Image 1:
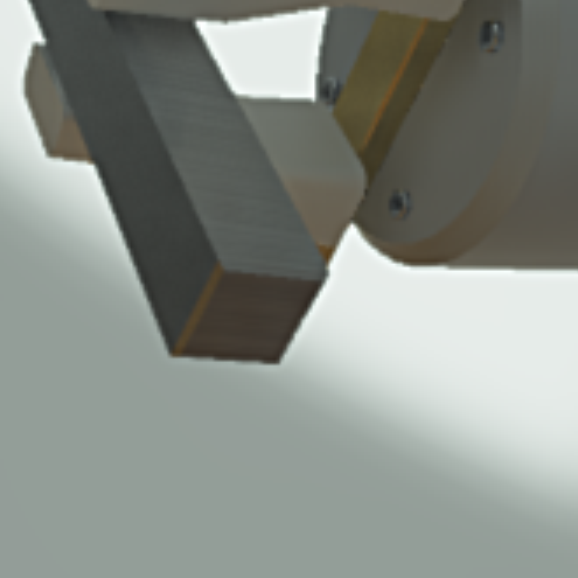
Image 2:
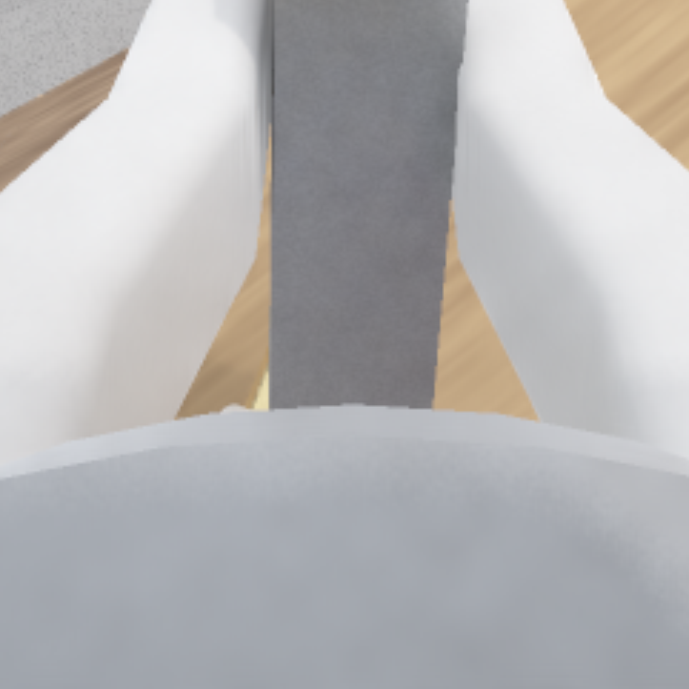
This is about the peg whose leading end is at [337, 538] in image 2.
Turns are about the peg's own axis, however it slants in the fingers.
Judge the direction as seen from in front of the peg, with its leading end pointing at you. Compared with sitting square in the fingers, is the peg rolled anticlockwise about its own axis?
No
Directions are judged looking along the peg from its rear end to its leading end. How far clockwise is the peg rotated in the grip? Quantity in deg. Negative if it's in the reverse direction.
-4.5
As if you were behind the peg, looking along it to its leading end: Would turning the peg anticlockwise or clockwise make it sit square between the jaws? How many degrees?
4.5° clockwise
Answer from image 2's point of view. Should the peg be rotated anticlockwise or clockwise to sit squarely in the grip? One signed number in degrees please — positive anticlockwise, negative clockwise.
-4.5
